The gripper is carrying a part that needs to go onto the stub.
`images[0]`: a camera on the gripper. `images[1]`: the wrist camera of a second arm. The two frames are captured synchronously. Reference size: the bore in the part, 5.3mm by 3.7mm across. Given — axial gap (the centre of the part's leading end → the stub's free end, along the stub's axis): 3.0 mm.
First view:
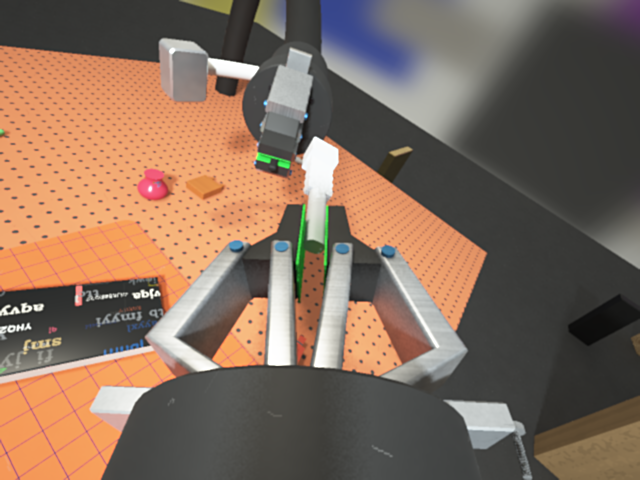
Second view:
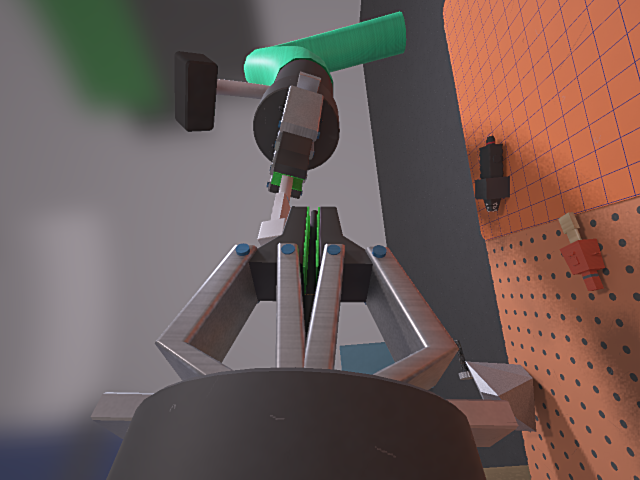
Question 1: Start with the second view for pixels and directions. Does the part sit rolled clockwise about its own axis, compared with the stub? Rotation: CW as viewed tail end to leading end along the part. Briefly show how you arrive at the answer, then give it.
Across its leading end, its midline runs from [262, 249] to [287, 245]
Matched to the stub, that would run from [261, 247] to [288, 248]
So it's rolled about 13° clockwise
So: Yes
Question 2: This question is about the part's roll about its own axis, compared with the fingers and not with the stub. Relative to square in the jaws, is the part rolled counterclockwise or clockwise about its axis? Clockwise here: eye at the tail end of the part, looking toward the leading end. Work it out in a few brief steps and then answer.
Across its leading end, its midline runs from [262, 249] to [287, 245]
Square in the fingers, that would run from [261, 245] to [288, 250]
So it's rolled about 29° clockwise
So: Clockwise
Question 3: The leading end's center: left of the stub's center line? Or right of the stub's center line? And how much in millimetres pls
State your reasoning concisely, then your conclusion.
Leading end at [274, 247], stub at [314, 213]
Gap along the axis ≈ 3.0 mm
Pushed straight on, it lands at [274, 251]
Its miss has a component of 35.4 px left
Scale that way ≈ 2.08 px/mm
Offset = 35.4 / 2.08 = 17.0 mm
So: Left, 17.0 mm
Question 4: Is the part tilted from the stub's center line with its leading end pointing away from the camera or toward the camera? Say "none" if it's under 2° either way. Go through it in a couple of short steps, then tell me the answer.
Leading end at [274, 247]
50 mm back along its center line: [284, 193]
If it were straight, that would be at [284, 193]
The difference has a component of 0.0 px away from the camera
At about 1.3 px/mm, that's 0.0 / 1.3 = 0.0 mm
Its tail end leans asin(0.0 / 50) = 0° that way
So: none
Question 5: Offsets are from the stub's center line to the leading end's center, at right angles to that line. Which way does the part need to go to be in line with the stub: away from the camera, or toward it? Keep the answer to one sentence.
It needs to go toward the camera.
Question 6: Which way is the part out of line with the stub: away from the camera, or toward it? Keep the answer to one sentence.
It is out of line away from the camera.
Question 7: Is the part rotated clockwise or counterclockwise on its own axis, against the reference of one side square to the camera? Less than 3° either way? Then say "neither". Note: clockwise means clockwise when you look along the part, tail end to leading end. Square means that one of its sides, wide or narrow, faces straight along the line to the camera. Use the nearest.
Clockwise
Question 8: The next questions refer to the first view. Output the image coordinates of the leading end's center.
[320, 152]
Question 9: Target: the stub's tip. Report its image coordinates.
[271, 169]
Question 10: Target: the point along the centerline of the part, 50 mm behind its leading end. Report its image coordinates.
[317, 204]
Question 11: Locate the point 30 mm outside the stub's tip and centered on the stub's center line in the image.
[263, 197]
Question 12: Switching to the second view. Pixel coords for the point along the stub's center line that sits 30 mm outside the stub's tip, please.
[316, 178]
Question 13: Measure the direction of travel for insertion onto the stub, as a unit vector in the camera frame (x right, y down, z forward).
[-0.02, 0.68, -0.73]
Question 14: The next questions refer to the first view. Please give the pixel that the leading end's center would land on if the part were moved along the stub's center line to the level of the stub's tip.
[320, 150]
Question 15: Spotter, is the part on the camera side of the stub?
Yes
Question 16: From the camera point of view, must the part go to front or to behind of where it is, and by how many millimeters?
To behind, 19.3 mm
